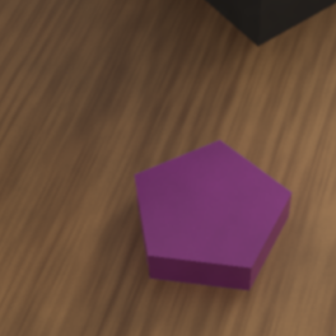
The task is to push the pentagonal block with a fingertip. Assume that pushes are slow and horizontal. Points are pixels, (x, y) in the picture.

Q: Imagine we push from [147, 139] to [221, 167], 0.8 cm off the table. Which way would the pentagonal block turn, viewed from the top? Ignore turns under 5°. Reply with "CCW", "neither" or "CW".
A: CW

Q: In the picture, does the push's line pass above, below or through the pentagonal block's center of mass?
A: Above it

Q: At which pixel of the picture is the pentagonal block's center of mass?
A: [208, 216]
